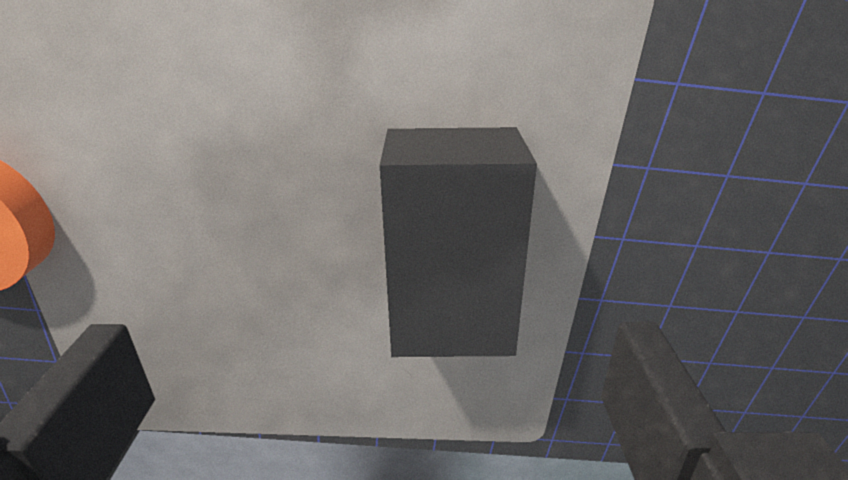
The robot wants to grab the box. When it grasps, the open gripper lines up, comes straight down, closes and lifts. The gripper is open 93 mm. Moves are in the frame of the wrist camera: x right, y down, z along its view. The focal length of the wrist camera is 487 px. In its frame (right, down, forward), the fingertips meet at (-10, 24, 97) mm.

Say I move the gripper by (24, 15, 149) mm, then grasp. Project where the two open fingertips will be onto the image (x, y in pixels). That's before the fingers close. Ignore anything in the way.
(360, 318) and (544, 317)

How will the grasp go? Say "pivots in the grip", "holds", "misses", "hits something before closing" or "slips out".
holds
